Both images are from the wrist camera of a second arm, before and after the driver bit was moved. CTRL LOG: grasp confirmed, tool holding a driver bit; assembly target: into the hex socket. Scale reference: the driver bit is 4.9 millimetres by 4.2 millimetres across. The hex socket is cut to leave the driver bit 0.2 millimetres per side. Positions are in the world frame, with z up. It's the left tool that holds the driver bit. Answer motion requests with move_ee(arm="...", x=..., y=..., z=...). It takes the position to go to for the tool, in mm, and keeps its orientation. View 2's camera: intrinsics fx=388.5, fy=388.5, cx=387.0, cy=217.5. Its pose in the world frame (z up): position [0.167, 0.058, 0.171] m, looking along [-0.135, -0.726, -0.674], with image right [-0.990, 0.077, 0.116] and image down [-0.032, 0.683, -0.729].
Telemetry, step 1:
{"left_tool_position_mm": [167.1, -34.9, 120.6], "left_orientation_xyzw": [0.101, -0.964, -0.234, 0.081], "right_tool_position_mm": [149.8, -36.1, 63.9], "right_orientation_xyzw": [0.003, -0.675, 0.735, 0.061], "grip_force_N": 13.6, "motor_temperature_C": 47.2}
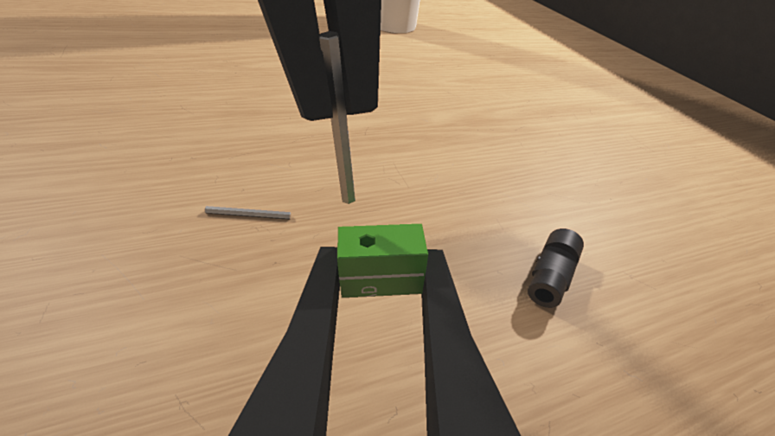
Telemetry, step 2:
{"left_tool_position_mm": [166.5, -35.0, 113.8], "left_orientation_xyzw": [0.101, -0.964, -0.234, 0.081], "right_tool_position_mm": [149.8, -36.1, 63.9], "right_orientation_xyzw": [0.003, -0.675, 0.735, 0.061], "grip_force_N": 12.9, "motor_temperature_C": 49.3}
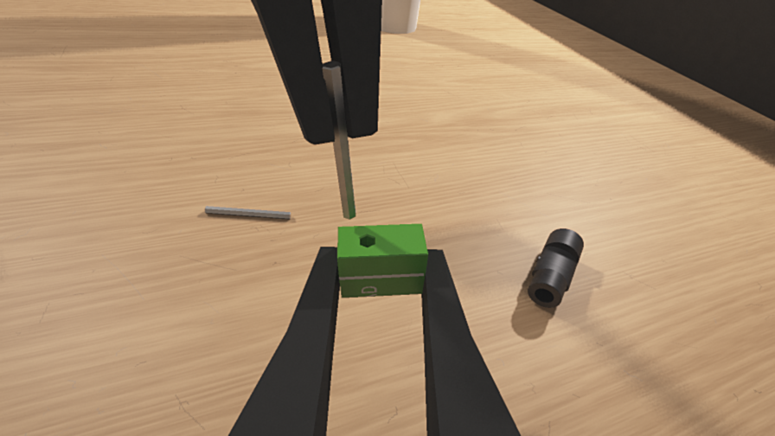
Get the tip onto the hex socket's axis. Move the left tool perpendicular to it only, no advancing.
move_ee(arm="left", x=161.1, y=-26.9, z=114.2)
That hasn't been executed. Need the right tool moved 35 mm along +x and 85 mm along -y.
move_ee(arm="right", x=184.8, y=-121.1, z=63.9)
